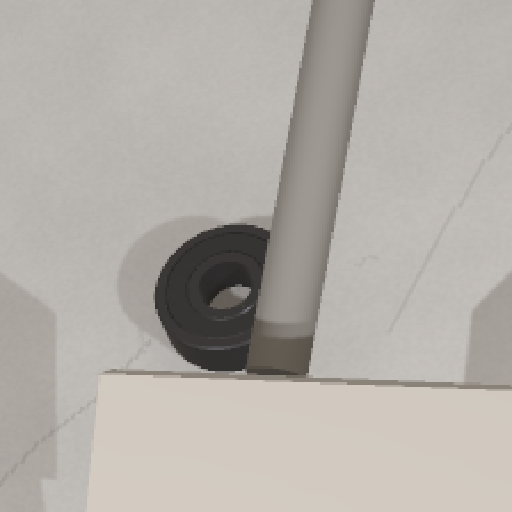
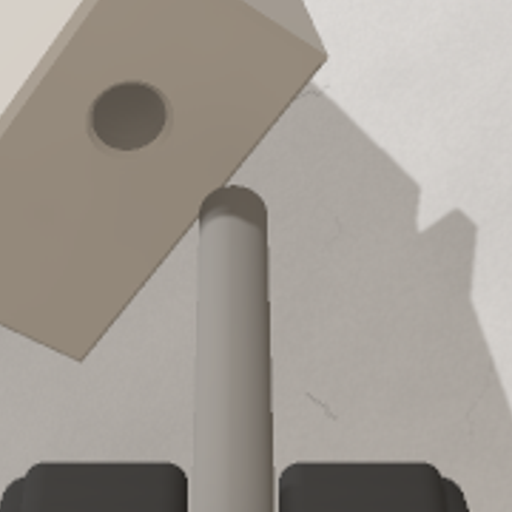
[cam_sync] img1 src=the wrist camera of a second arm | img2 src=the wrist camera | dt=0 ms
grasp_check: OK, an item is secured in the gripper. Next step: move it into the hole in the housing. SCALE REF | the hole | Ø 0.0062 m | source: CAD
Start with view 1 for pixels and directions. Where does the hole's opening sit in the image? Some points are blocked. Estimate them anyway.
(271, 413)
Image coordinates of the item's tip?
(275, 375)
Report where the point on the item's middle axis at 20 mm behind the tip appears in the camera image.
(313, 163)
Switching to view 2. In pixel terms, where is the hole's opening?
(130, 121)
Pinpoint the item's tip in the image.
(233, 214)
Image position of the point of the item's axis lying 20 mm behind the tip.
(233, 366)
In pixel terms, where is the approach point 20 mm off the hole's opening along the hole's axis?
(169, 260)
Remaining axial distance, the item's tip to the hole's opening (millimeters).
7.1 mm
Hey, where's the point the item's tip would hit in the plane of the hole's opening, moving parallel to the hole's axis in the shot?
(217, 168)
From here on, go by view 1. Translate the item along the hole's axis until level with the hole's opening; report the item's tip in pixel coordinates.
(270, 449)
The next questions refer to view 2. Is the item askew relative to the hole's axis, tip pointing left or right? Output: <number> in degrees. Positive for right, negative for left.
10
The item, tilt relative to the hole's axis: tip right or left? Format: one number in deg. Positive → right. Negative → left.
10
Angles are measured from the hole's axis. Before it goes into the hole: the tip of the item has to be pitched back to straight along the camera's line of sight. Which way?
Toward the lens
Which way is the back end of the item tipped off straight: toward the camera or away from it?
The back end is tipped toward the camera.
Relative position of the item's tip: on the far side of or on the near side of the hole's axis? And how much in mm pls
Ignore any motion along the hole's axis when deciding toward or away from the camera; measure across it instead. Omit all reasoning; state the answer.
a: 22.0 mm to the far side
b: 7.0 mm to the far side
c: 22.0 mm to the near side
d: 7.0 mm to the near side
b
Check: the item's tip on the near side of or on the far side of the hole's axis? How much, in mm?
7.0 mm to the far side
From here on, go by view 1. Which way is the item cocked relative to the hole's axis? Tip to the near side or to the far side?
Far side
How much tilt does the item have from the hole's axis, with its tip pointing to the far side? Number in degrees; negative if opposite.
9
